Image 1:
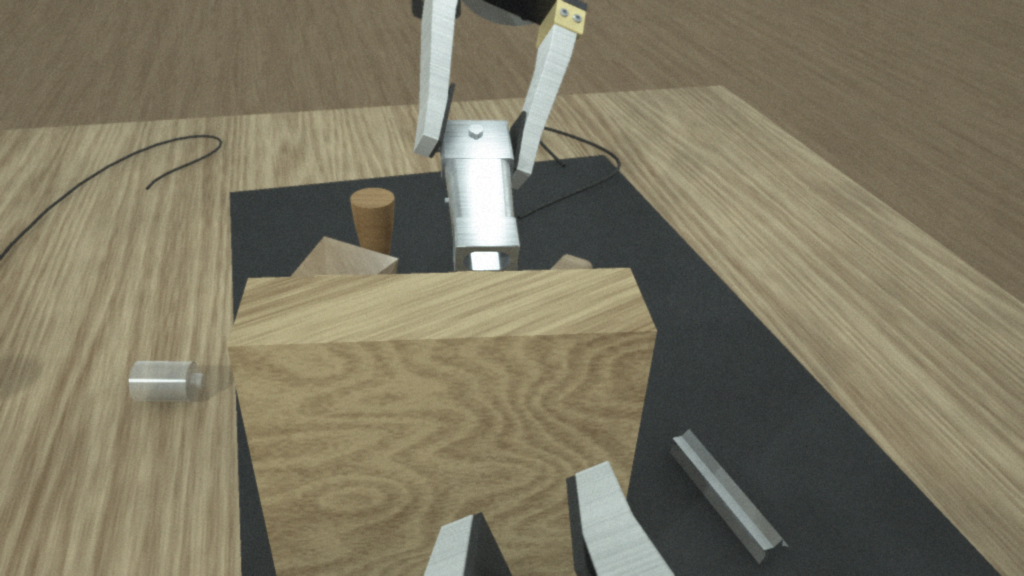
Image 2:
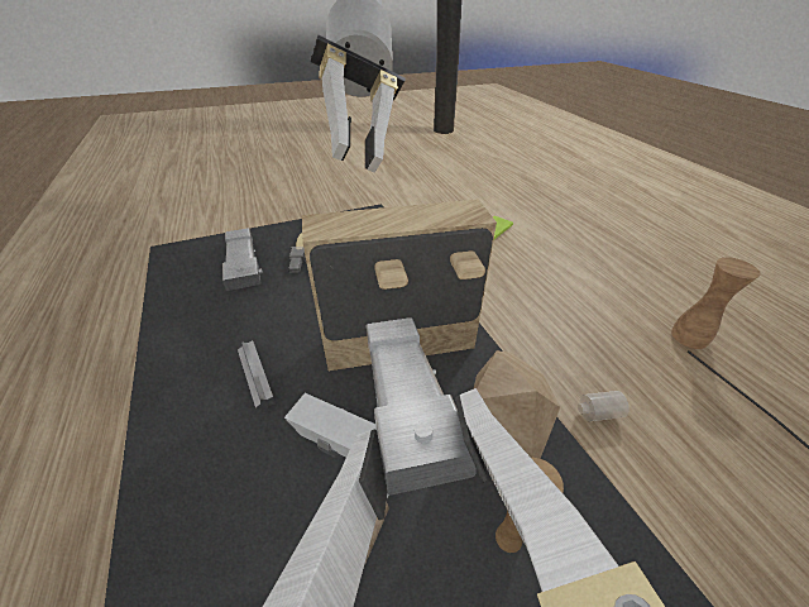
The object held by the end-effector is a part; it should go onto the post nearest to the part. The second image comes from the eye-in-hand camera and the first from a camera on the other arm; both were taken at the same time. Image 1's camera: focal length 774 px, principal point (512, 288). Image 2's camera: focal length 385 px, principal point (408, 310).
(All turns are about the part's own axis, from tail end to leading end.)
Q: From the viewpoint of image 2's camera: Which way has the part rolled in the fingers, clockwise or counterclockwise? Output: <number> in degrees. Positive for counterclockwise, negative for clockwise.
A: -21

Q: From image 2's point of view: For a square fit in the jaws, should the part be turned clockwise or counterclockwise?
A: counterclockwise

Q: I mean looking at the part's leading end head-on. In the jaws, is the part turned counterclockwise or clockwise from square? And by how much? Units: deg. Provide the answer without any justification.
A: counterclockwise, 21 degrees
